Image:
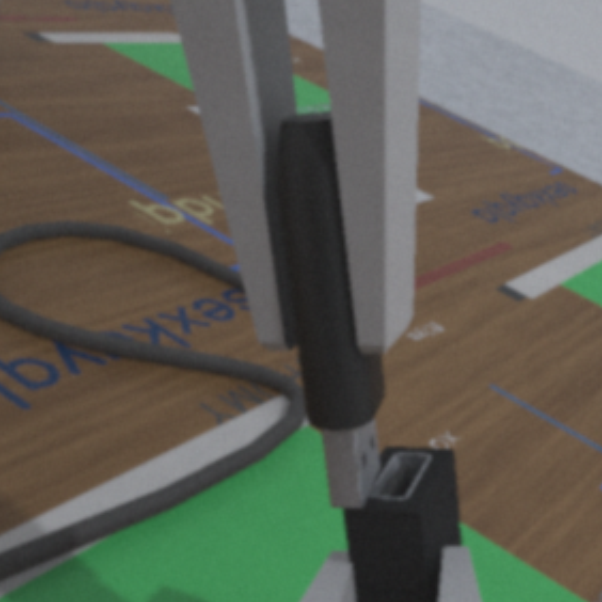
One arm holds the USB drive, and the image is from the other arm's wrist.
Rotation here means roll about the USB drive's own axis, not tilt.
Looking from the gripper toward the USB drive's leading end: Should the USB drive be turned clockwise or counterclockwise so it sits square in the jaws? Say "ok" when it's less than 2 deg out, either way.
clockwise
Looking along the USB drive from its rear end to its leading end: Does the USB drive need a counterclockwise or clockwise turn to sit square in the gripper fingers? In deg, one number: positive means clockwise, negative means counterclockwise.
7
